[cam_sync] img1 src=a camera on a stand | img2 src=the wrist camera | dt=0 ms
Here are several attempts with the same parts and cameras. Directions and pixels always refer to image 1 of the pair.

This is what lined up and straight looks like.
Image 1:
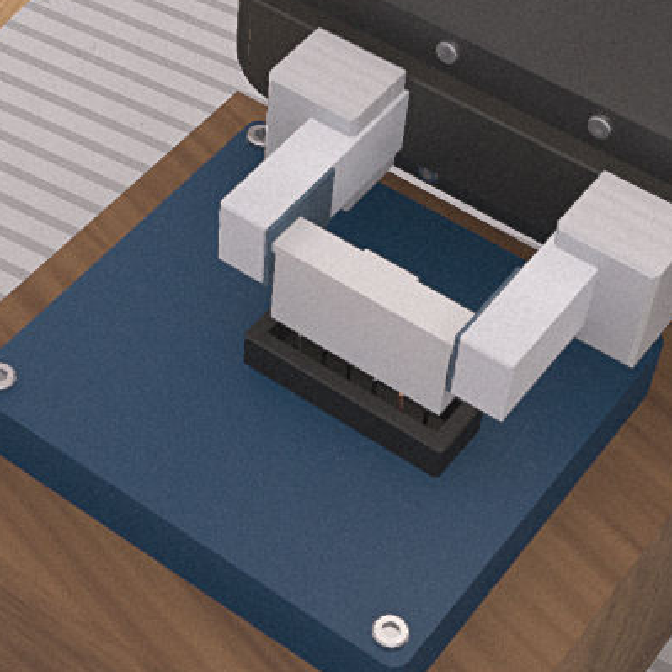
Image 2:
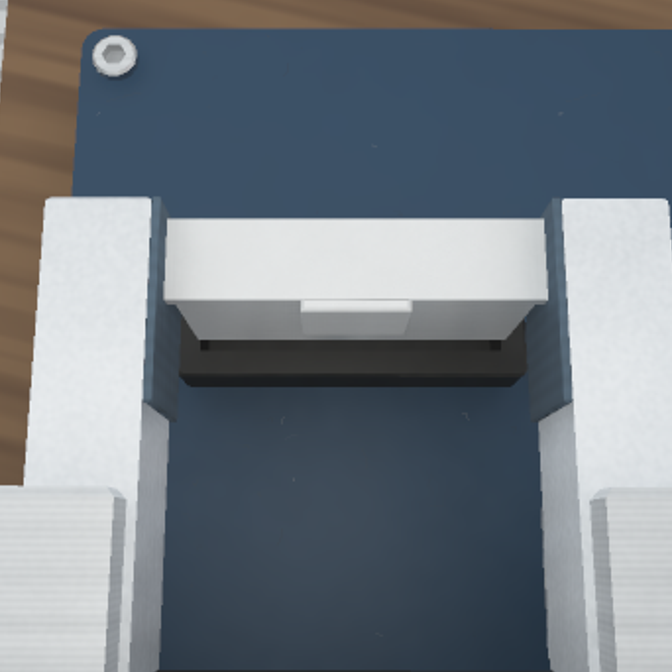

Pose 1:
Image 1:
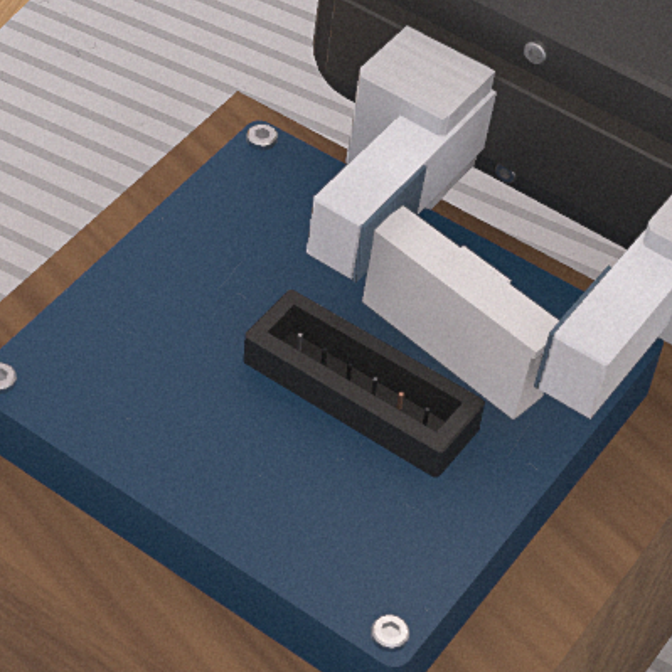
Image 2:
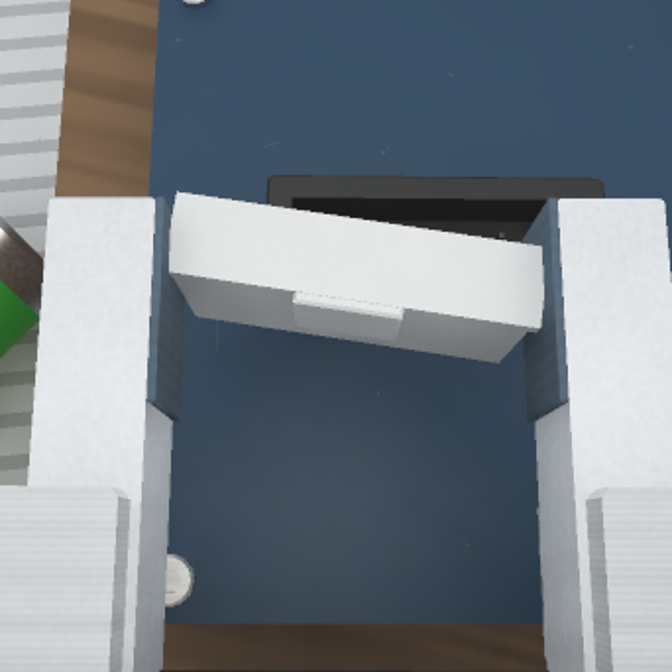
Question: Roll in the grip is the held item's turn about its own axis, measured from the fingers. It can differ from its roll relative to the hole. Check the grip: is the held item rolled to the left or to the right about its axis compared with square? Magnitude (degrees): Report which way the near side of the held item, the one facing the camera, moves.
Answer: 9 degrees left

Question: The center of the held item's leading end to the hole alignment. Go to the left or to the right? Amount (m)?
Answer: 0.016 m left

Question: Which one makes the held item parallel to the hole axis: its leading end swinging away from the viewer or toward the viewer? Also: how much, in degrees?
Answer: 0 degrees
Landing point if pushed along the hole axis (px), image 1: (448, 359)

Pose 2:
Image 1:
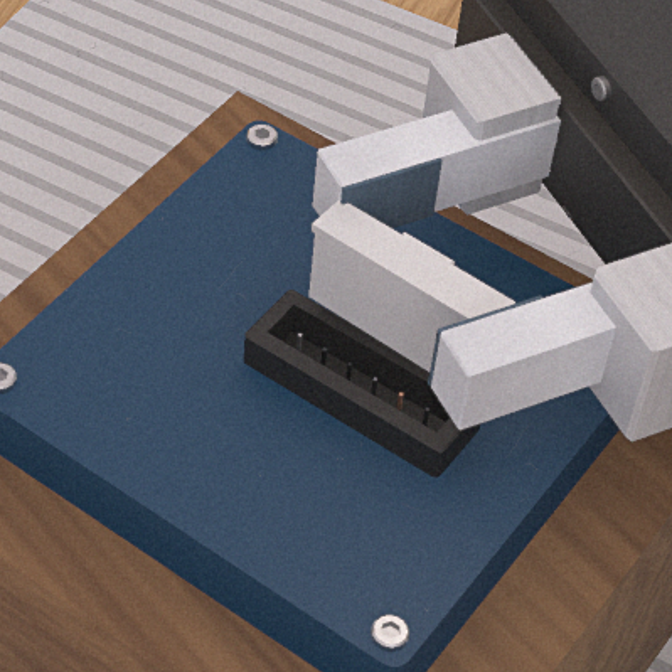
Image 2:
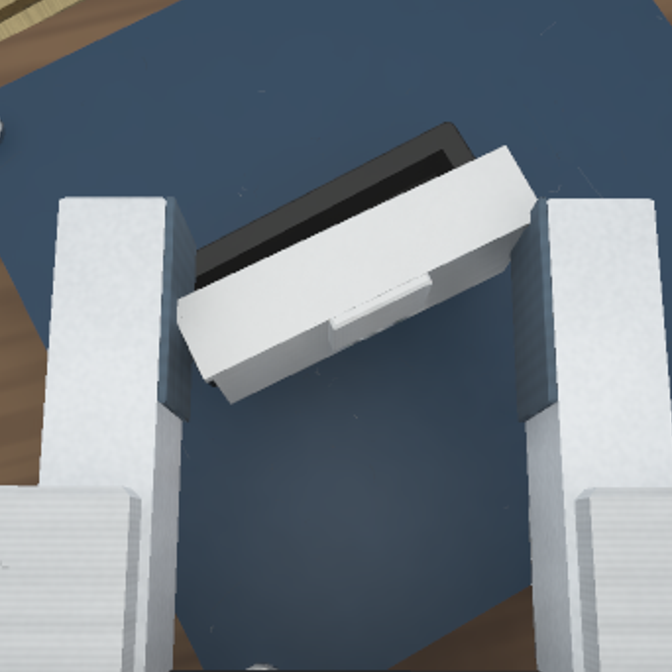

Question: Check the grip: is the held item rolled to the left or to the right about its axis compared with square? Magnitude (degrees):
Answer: 26 degrees right

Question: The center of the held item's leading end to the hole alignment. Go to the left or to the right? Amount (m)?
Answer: 0.006 m left

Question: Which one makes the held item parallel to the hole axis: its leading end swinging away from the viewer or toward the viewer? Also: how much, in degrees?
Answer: 0 degrees
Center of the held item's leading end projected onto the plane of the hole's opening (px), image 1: (399, 341)

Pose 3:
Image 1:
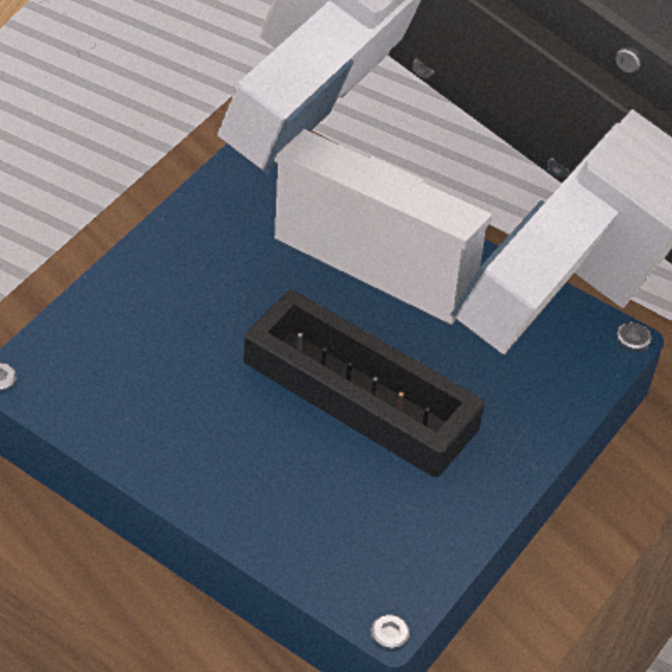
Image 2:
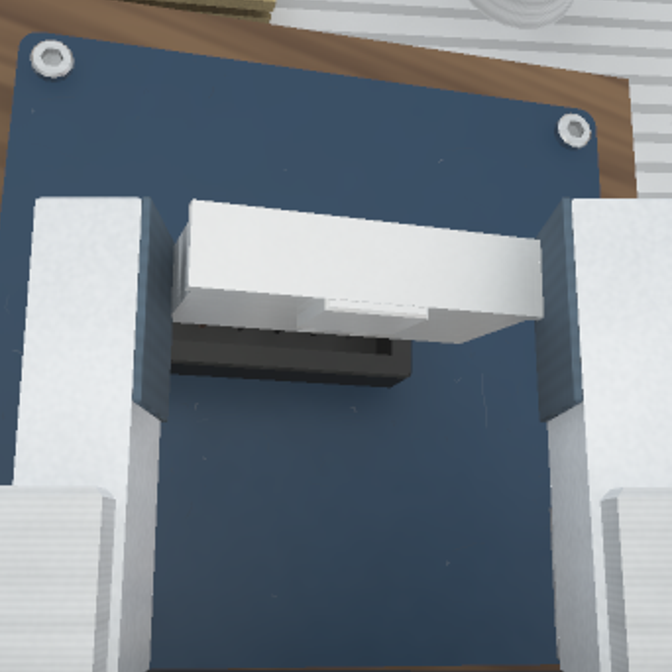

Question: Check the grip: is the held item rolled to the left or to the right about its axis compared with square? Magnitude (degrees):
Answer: 1 degree left

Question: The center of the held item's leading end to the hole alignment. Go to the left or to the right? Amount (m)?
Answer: 0.001 m right

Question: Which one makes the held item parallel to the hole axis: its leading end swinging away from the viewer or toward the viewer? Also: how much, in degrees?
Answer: 5 degrees away
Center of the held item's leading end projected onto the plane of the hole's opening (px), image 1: (362, 348)

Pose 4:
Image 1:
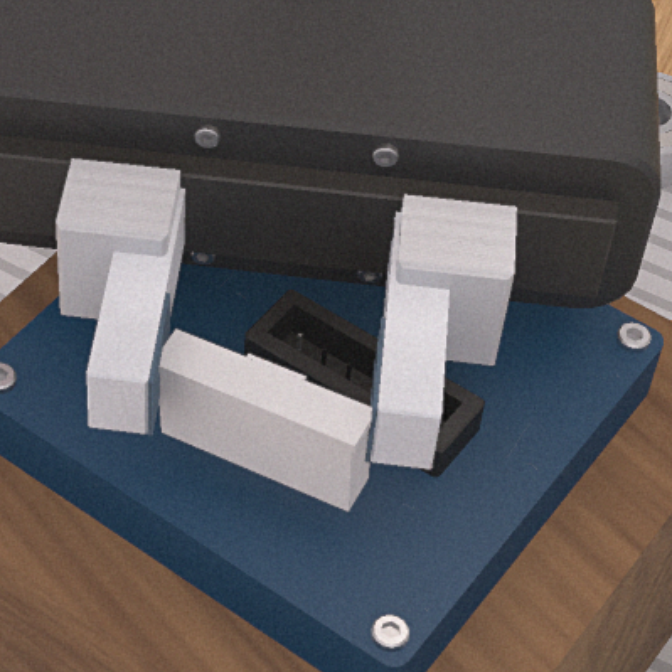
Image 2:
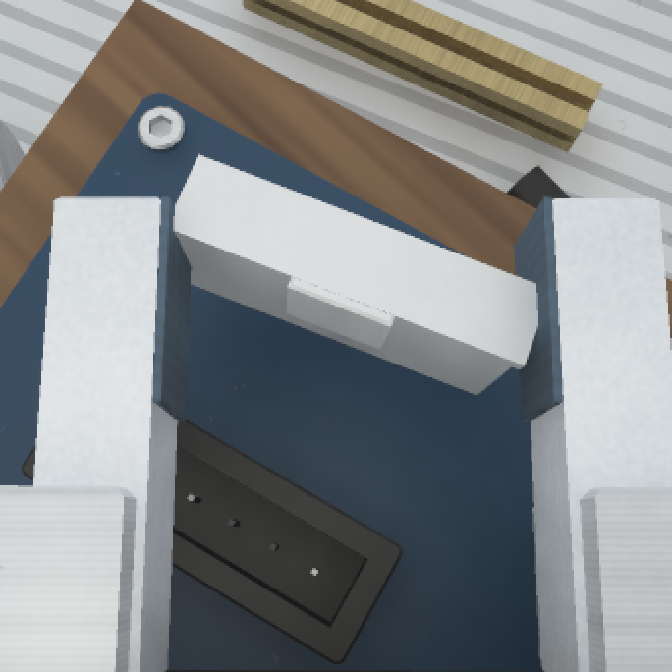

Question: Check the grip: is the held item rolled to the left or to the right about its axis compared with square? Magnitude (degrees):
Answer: 21 degrees left

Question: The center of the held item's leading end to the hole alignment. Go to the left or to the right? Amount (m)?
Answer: 0.017 m right

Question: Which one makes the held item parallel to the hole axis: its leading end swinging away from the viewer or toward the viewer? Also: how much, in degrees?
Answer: 1 degree toward
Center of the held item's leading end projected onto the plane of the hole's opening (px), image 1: (263, 459)

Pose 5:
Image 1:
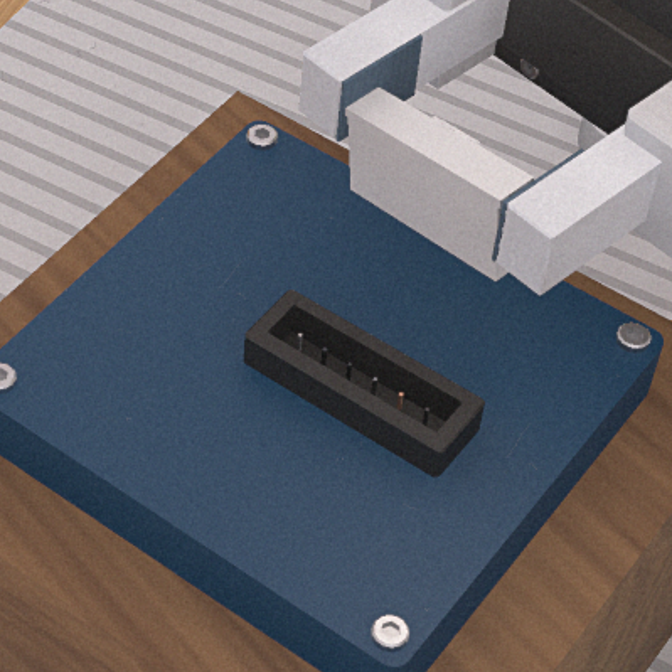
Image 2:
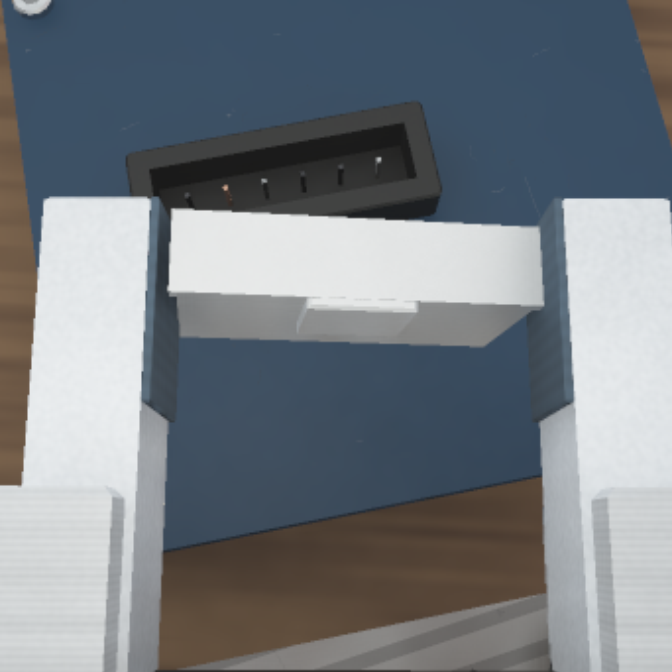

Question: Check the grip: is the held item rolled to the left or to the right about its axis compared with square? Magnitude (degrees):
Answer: 0 degrees

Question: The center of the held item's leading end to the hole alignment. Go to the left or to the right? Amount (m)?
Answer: 0.010 m left

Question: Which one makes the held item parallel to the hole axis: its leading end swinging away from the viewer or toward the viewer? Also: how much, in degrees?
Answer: 4 degrees away
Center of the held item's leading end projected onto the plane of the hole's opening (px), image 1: (426, 280)
